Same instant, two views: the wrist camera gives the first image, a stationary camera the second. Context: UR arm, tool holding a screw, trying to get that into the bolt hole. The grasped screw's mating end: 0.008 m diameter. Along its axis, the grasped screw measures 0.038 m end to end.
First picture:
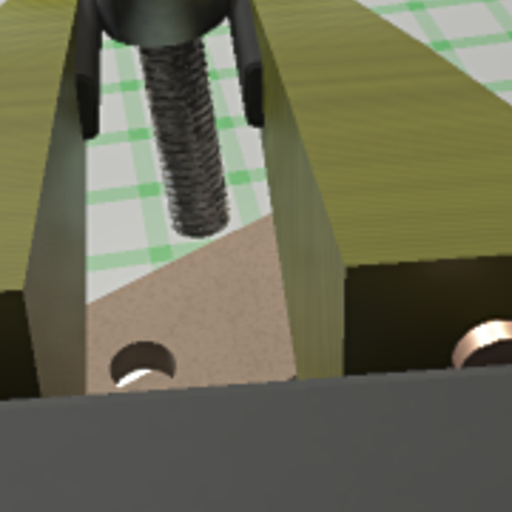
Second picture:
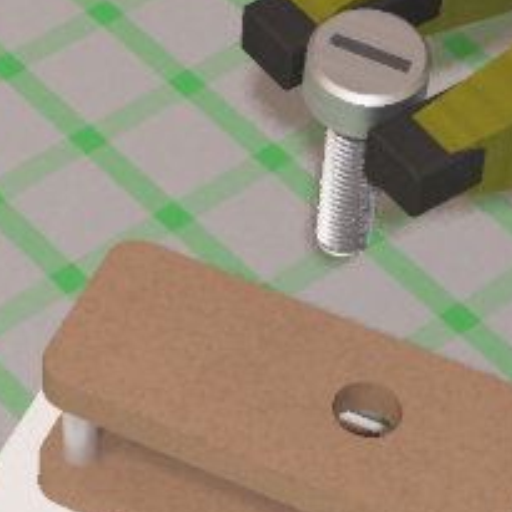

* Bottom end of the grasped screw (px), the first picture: (200, 220)
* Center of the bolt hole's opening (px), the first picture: (142, 366)
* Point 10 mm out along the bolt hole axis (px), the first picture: (137, 317)
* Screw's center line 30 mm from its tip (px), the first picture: (166, 17)
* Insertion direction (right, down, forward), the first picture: [0.07, 0.85, 0.53]
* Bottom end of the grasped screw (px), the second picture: (341, 234)
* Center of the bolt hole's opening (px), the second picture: (367, 409)
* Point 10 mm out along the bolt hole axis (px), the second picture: (374, 362)
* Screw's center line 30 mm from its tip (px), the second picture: (363, 92)
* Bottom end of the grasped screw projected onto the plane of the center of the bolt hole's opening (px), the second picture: (323, 363)
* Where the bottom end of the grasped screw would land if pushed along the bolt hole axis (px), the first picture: (209, 361)
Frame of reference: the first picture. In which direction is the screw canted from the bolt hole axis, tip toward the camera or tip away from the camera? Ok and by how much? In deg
Toward, 4 degrees
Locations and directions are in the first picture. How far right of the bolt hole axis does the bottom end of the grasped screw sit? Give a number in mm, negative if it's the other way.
9.5
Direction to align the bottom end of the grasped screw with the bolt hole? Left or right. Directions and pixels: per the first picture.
Left
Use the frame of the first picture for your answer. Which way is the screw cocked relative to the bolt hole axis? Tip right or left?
Right
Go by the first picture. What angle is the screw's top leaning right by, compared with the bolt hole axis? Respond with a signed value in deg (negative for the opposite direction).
-5
